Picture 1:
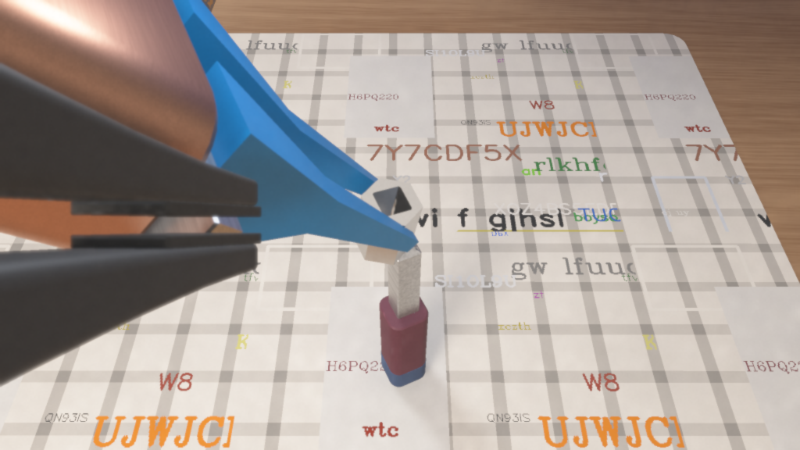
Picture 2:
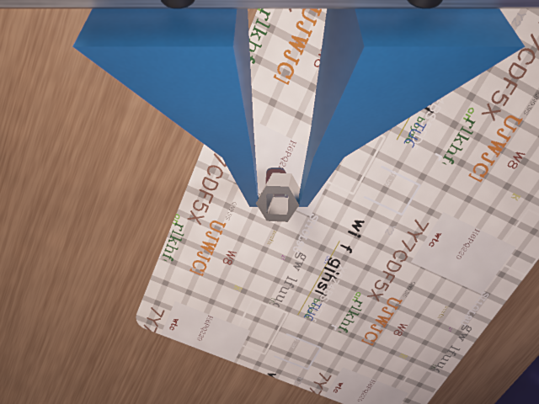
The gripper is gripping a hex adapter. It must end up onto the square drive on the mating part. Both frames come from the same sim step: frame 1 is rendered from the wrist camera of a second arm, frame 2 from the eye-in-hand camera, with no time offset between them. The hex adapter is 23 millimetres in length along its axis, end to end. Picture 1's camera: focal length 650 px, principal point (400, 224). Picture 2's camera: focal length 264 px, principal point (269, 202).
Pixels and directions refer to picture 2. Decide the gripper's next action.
Swing the hex adapter's tail end 8° right and 7° toward the top of the picture, pivoting on its leading end. Shift the hex adapter 1.0 mm left and 8.1 mm toward the bottom of the picture. Then push it straight on.
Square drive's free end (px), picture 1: (404, 244)
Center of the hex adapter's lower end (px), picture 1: (381, 242)
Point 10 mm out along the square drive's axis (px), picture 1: (404, 226)
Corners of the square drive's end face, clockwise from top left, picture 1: (389, 240), (409, 233), (419, 248), (398, 256)
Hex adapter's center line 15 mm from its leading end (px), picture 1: (388, 216)
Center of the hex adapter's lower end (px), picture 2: (281, 188)
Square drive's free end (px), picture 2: (279, 201)
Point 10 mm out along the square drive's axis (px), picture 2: (280, 205)
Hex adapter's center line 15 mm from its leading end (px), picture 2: (279, 198)
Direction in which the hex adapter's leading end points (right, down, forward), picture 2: [0.14, -0.35, 0.93]
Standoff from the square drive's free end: 4.6 mm
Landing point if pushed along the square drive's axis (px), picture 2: (281, 187)
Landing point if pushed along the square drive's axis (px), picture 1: (382, 250)
